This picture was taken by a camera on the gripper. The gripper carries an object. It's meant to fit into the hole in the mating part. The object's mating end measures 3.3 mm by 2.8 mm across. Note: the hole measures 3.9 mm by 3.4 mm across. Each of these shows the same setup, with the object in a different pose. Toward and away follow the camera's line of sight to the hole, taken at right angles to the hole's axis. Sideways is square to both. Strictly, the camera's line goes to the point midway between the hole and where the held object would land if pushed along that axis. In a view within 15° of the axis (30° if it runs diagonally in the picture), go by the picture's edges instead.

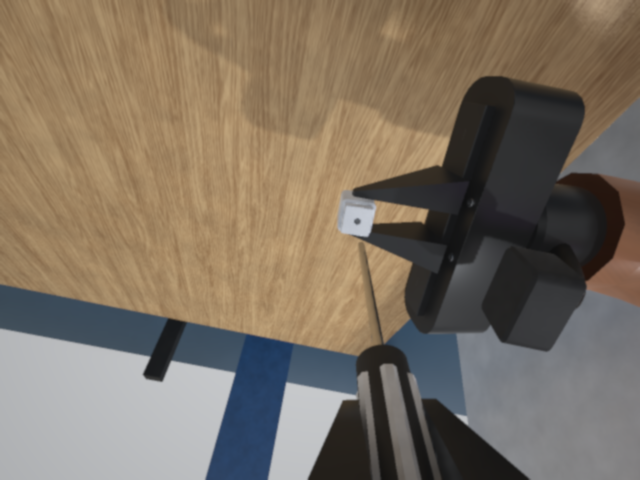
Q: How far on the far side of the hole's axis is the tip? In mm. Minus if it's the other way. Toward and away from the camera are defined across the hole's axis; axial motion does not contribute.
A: 0.1

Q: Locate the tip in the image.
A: [361, 244]

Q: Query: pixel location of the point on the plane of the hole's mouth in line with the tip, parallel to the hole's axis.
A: [357, 221]

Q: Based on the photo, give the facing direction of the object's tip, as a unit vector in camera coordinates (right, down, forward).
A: [0.01, -0.42, 0.91]

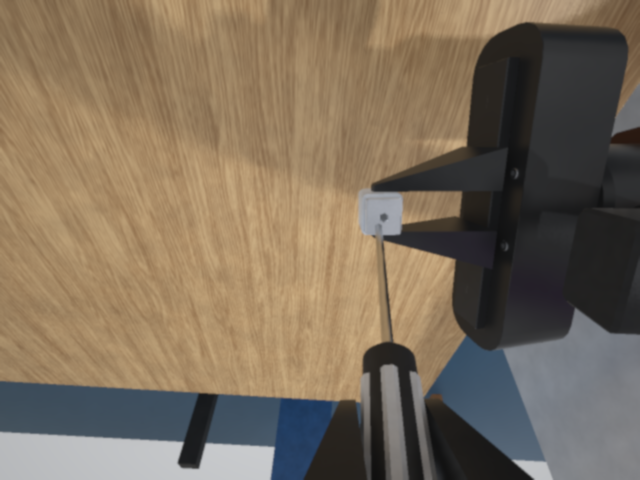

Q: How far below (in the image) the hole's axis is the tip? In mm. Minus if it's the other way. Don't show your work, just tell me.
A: 3.9

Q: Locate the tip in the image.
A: [378, 226]

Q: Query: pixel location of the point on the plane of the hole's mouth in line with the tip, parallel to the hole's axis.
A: [378, 226]

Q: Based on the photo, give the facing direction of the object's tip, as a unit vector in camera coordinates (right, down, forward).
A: [0.09, -0.52, 0.85]

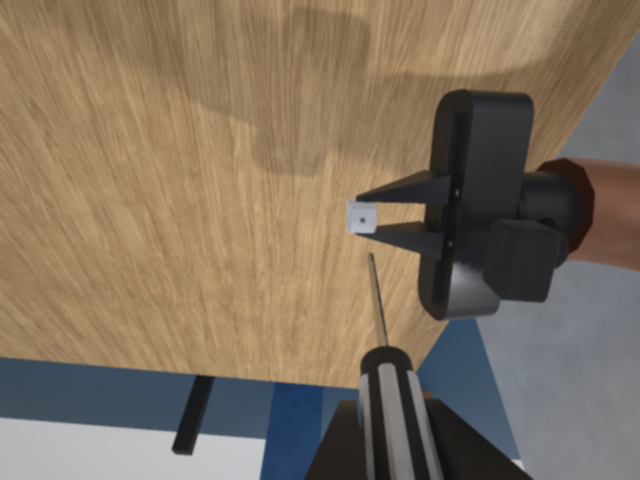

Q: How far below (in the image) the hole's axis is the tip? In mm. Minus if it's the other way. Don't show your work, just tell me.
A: 2.2

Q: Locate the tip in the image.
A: [370, 255]

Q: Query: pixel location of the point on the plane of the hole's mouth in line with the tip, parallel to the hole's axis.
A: [359, 224]

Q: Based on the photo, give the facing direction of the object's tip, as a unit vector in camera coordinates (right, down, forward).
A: [0.06, -0.36, 0.93]

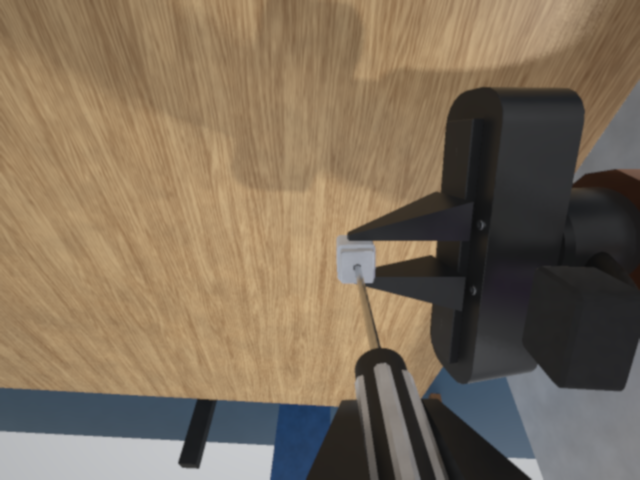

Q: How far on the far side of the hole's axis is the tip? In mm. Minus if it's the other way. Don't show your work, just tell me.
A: 0.0

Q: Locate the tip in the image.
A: [357, 268]

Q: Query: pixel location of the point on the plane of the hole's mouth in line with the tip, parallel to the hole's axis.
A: [357, 267]

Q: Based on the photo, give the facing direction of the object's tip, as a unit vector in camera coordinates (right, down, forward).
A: [0.00, -0.29, 0.96]

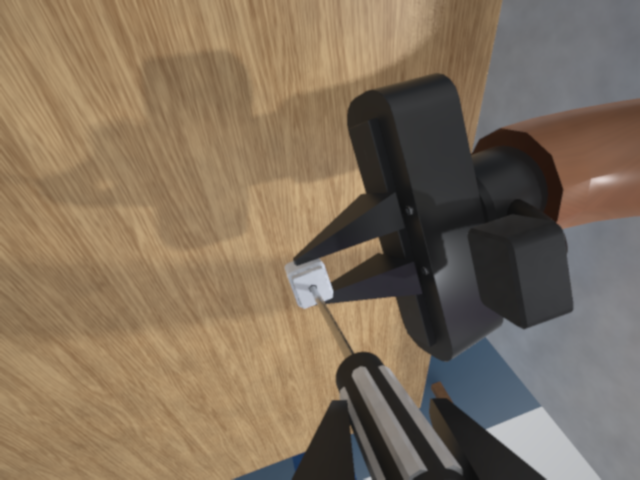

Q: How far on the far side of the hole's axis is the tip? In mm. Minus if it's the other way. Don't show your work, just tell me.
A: -0.1

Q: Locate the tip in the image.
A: [312, 288]

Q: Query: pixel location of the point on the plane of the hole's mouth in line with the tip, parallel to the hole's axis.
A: [312, 288]

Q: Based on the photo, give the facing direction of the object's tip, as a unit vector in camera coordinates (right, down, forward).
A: [-0.22, -0.17, 0.96]

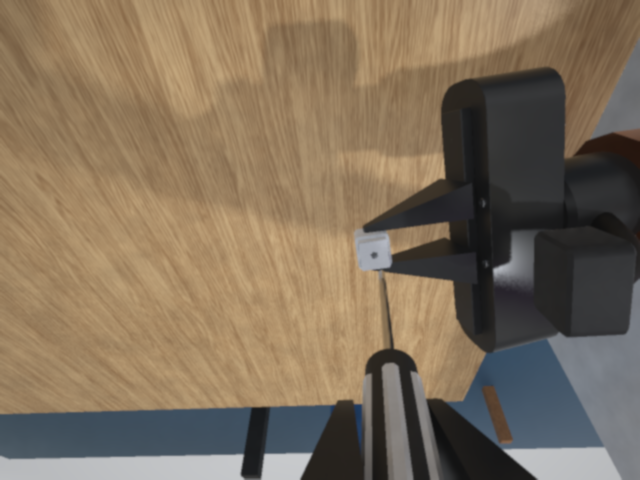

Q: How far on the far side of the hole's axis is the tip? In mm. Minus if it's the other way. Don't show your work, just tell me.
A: 1.6

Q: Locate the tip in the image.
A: [381, 273]

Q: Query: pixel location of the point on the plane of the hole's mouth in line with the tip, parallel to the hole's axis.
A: [377, 257]

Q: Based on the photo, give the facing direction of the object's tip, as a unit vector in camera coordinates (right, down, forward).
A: [0.12, -0.26, 0.96]

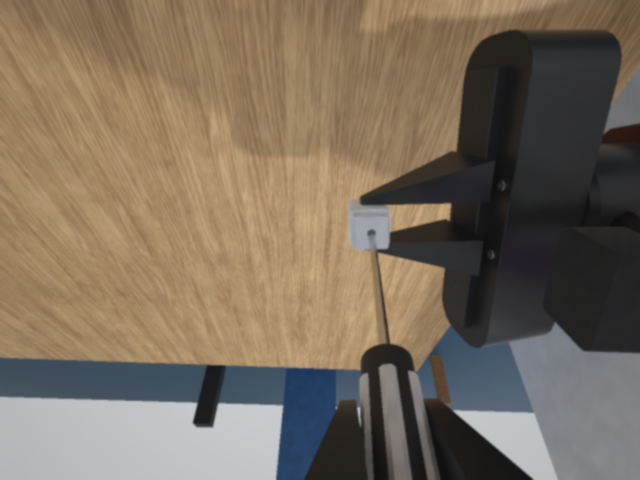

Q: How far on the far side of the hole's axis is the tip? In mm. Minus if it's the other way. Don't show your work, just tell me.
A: 1.3

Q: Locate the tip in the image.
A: [371, 236]

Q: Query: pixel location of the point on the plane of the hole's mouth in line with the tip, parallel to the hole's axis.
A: [371, 236]

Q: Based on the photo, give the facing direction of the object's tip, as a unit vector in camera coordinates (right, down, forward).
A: [0.06, -0.46, 0.88]

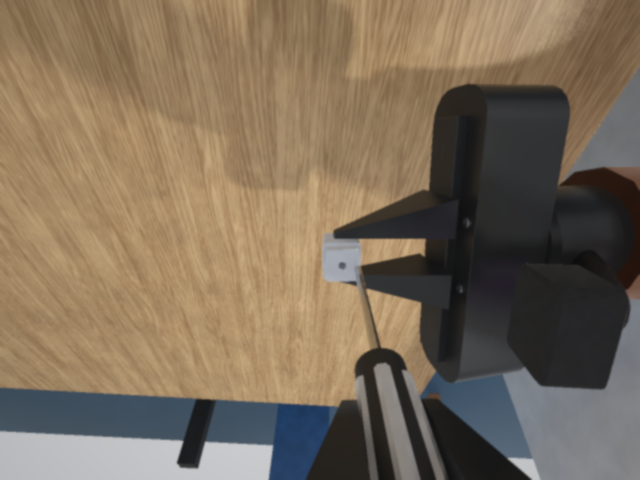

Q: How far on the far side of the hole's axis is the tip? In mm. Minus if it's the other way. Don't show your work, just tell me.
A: 2.4

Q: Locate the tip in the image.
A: [357, 268]

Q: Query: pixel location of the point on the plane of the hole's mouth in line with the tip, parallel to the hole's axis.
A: [357, 268]

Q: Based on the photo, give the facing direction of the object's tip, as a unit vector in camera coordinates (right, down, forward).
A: [0.00, -0.29, 0.96]
